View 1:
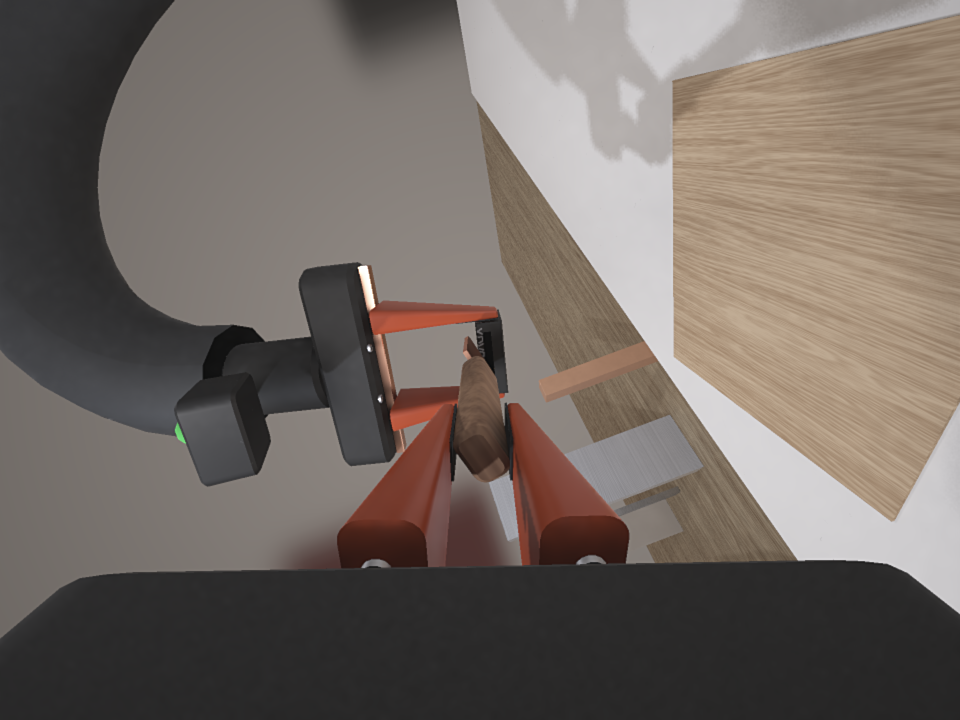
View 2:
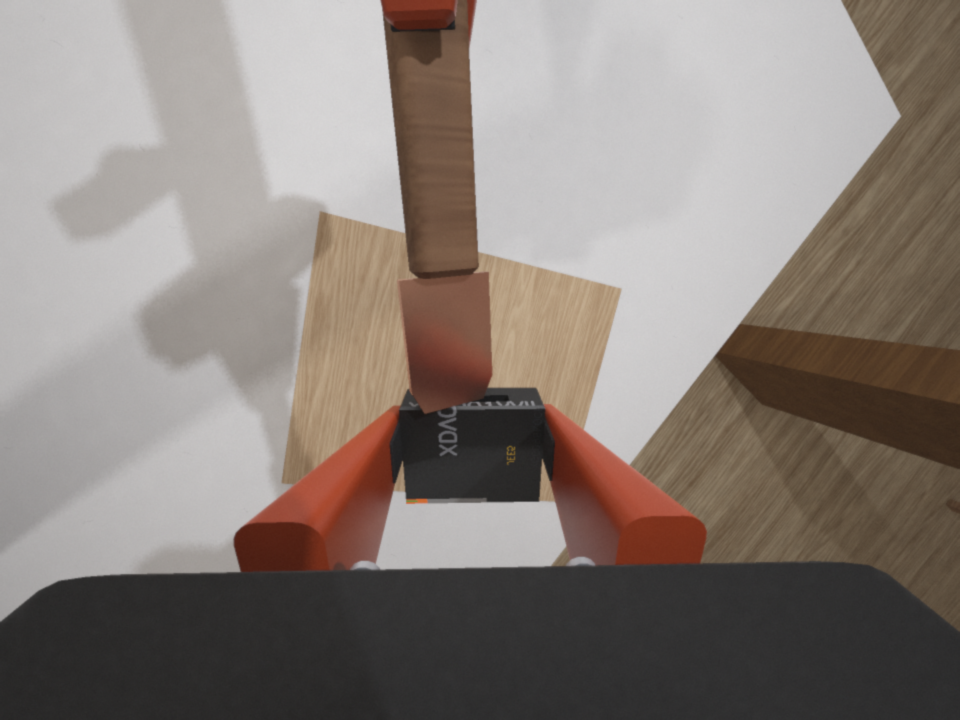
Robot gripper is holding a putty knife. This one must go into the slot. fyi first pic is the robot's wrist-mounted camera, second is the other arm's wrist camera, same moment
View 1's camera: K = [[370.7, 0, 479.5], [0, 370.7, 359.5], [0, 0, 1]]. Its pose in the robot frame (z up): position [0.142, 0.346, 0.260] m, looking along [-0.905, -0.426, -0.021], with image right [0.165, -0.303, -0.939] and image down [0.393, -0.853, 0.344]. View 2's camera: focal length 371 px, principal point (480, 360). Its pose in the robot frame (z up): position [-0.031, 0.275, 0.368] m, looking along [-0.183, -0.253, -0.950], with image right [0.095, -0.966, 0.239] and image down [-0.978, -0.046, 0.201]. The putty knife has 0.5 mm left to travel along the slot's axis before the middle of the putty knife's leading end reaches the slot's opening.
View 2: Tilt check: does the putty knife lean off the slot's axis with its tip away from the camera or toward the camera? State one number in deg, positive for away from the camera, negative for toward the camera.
0
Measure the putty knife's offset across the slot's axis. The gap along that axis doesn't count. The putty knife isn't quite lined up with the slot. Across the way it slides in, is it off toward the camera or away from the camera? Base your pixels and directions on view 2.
toward
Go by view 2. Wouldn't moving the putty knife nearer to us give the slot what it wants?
No
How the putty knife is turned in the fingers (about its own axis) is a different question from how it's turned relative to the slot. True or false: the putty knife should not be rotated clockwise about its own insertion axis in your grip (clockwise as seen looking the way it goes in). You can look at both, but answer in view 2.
False
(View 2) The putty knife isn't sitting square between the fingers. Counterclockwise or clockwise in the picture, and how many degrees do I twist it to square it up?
Clockwise, 31°
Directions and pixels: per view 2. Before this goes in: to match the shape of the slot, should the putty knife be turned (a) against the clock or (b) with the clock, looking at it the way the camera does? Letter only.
b
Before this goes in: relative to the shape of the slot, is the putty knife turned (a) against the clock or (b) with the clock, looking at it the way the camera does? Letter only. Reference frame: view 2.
a
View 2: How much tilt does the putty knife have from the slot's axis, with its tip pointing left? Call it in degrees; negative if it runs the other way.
-3
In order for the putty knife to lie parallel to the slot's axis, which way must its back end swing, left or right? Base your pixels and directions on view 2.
Right
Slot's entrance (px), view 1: (488, 355)
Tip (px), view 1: (478, 352)
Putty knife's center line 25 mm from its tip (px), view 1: (479, 364)
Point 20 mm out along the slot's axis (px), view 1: (490, 366)
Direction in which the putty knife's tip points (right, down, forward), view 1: [-0.01, -0.28, 0.96]
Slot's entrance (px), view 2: (463, 398)
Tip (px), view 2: (454, 405)
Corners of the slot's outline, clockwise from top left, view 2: (419, 395), (507, 395), (509, 401), (417, 402)
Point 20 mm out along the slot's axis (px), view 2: (462, 342)
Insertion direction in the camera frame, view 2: [0.00, 0.94, 0.33]
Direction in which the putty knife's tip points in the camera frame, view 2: [0.04, 0.95, 0.32]
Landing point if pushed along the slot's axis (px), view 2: (454, 406)
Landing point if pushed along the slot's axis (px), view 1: (478, 352)
